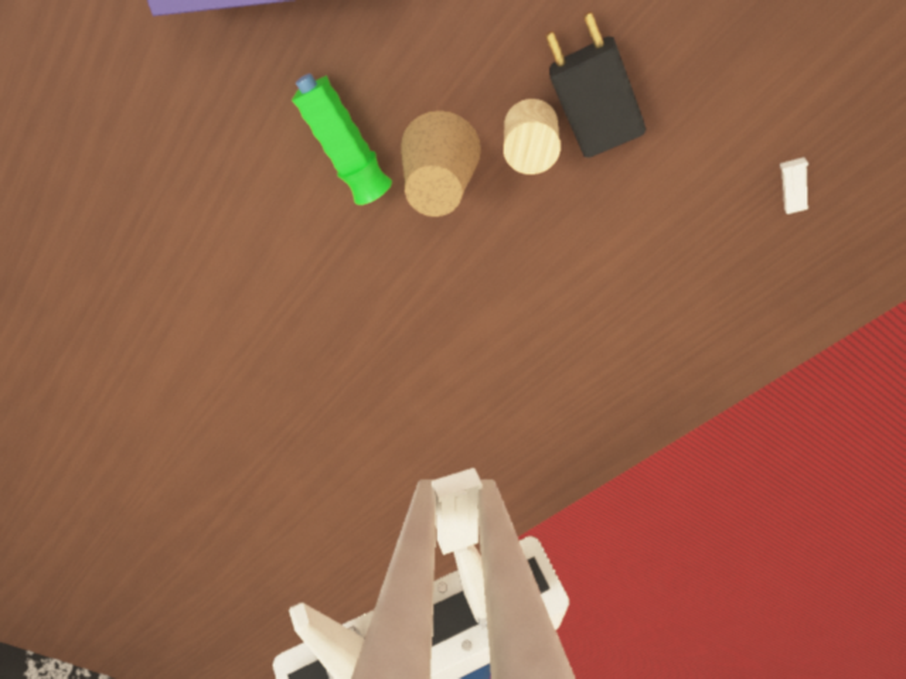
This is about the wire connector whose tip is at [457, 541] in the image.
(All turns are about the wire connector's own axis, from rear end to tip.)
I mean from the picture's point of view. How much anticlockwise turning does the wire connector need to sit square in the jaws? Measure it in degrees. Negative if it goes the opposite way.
-20
